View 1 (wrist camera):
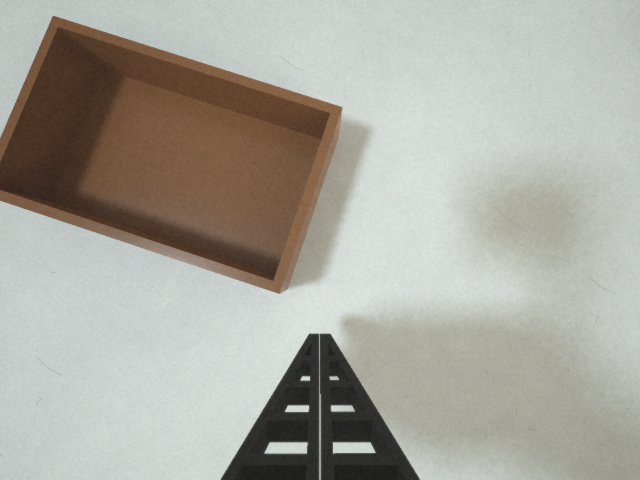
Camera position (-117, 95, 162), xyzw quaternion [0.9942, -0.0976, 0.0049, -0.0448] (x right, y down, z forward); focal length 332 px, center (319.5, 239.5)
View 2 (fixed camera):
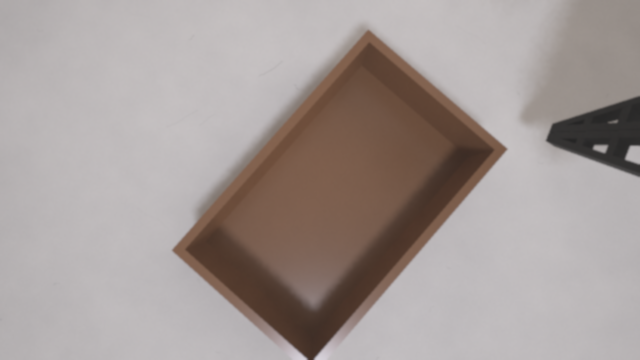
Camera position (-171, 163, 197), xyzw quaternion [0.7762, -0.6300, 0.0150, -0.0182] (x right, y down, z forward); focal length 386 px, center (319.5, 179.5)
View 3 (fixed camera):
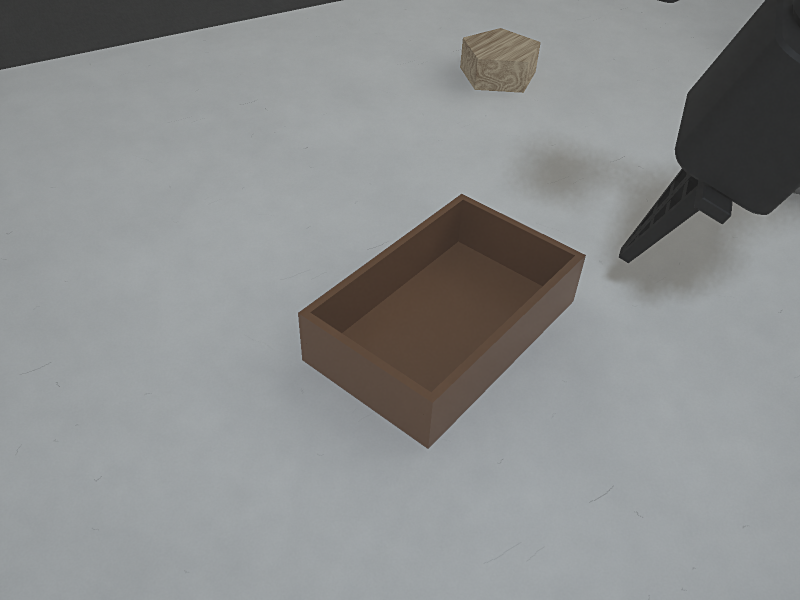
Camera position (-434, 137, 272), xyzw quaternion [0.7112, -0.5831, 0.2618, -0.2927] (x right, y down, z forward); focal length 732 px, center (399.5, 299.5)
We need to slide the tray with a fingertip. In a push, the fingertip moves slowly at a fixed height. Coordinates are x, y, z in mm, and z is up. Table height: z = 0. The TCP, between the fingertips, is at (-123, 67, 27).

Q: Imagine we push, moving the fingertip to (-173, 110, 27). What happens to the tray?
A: It slides along with almost no turn.

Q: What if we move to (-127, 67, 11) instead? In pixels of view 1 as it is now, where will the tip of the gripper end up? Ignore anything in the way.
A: (310, 334)

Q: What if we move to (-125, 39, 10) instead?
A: (327, 397)

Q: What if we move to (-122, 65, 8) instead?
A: (320, 335)

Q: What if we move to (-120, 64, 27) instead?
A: (327, 347)
